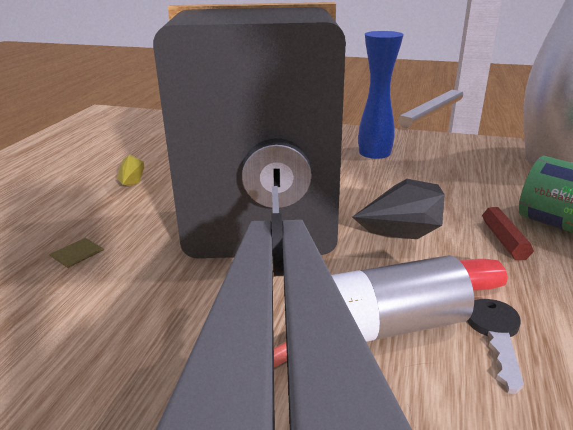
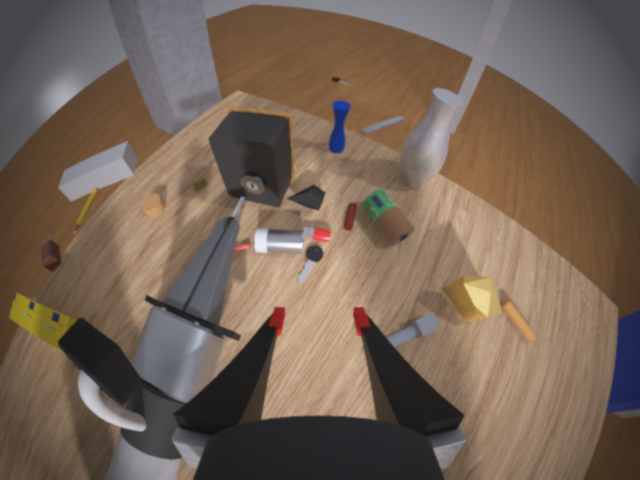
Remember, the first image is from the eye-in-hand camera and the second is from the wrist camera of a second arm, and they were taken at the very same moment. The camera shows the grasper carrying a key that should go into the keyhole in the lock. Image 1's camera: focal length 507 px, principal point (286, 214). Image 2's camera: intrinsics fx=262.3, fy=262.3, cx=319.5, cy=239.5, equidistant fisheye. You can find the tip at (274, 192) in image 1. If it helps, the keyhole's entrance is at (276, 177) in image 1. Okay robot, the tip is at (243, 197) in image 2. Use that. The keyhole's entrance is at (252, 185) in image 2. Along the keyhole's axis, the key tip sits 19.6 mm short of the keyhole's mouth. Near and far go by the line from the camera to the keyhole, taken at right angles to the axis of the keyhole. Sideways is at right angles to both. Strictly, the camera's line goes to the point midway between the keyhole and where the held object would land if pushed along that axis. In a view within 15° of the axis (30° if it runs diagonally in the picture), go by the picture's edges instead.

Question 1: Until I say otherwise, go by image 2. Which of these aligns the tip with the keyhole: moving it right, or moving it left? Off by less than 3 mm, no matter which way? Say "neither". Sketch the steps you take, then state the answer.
Tip at (243, 197), keyhole at (252, 185)
Gap along the axis ≈ 19.6 mm
Pushed straight in, it lands at (251, 183)
Its miss has a component of 2.1 px left
Scale that way ≈ 0.9 px/mm
Offset = 2.1 / 0.9 = 2.3 mm
Final answer: neither
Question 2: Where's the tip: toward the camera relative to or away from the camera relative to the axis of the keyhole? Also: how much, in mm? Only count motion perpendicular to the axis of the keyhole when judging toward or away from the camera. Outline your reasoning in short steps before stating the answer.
Image 2: tip at (243, 197), keyhole at (252, 185)
Image 1: tip at (274, 192), keyhole at (276, 177)
Let g be the gap along the axis, d the offset away from image 2's camera, and s the offset to the right in image 2
s ≈ -2.3 mm
In image 2 it looks 15.0 mm out along the axis: 0.84 g + 0.55 d = 15.0
In image 1 it looks 5.3 mm out along the axis: 0.42 g + 0.81 d + 0.41 s = 5.3
Solving: g = 19.4 mm, d = -2.3 mm
Final answer: toward, 2.3 mm
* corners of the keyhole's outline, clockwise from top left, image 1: (273, 168), (279, 168), (280, 187), (273, 187)
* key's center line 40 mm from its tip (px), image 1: (277, 249)
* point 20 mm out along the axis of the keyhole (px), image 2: (245, 199)
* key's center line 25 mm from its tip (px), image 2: (234, 216)
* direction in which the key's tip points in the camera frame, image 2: [0.24, -0.85, 0.47]
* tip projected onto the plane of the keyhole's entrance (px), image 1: (274, 170)
